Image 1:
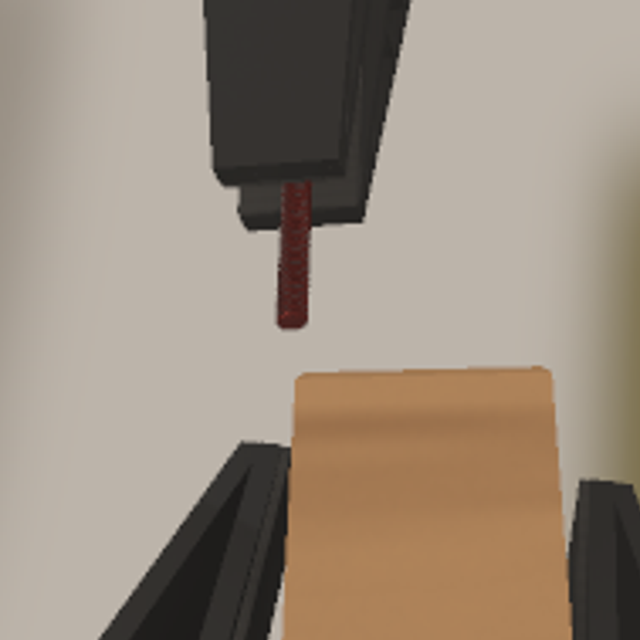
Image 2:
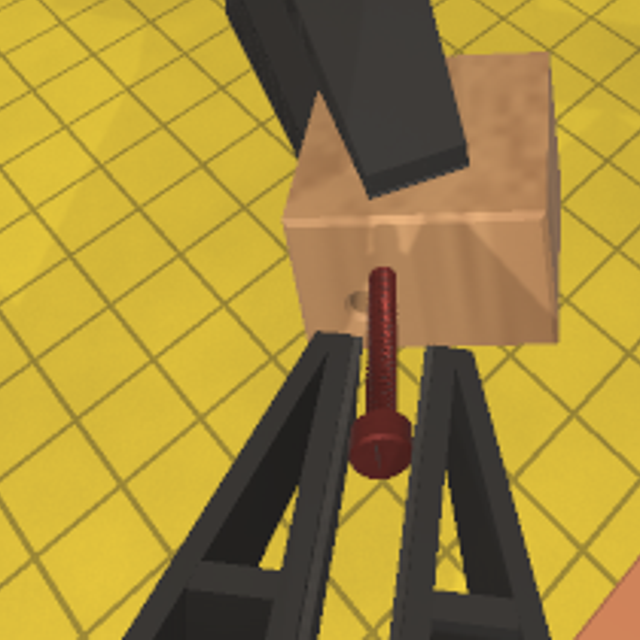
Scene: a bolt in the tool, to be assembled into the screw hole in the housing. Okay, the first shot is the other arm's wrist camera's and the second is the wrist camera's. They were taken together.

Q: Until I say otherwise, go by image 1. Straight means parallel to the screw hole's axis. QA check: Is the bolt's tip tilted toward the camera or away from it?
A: The tip is tilted 7.9° toward the camera.
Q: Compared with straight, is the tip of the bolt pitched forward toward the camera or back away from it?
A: The tip is pitched forward toward the camera.
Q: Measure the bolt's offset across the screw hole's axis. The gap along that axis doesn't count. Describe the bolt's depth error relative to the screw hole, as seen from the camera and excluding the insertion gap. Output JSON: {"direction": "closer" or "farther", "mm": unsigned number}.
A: {"direction": "farther", "mm": 4.4}
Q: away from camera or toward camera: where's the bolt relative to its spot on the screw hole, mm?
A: away from camera, 4.4 mm
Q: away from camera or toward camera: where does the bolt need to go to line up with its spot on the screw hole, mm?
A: toward camera, 4.4 mm
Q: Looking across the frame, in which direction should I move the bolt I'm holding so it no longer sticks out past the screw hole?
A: To the right.
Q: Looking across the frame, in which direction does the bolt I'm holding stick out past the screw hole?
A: To the left.
